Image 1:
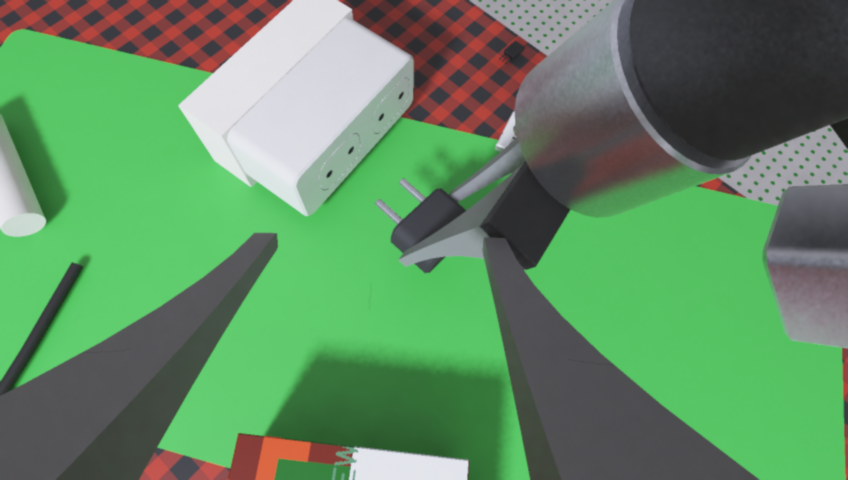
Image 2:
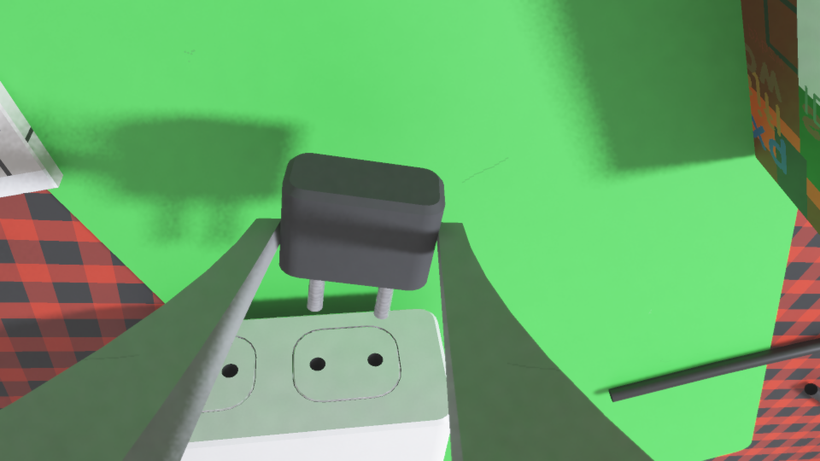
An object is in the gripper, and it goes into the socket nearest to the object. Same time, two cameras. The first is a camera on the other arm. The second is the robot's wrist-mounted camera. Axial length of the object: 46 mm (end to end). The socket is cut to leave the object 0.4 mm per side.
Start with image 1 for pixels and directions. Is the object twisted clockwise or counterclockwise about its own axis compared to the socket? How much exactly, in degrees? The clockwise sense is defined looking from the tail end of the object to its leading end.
clockwise, 9°

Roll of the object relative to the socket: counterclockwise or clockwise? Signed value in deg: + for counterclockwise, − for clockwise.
-9

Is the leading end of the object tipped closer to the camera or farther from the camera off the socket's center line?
closer

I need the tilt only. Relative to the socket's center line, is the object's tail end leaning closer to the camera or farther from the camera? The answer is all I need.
farther

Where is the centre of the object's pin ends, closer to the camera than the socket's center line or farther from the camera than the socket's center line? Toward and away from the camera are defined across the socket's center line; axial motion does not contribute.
closer

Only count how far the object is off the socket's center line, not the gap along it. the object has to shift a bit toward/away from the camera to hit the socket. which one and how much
away, 5.6 mm

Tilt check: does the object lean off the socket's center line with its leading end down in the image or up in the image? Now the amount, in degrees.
up, 8°

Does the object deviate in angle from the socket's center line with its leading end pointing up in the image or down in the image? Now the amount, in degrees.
up, 8°

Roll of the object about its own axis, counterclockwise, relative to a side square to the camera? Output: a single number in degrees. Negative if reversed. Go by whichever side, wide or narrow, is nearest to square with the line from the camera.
-27
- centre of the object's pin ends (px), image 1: (389, 190)
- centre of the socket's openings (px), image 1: (340, 162)
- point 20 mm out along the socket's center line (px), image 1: (368, 181)
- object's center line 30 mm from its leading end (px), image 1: (430, 227)
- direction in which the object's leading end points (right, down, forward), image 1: [-0.73, -0.66, 0.14]
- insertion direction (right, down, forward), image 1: [-0.81, -0.56, 0.20]
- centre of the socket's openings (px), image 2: (346, 361)
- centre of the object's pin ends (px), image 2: (348, 311)
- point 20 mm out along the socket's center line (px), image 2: (346, 325)
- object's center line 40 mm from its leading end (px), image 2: (363, 198)
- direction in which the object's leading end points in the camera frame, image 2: [-0.16, 0.77, 0.62]
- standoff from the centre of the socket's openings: 34.9 mm
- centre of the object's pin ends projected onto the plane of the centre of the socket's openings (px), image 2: (348, 377)
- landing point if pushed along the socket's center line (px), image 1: (339, 156)
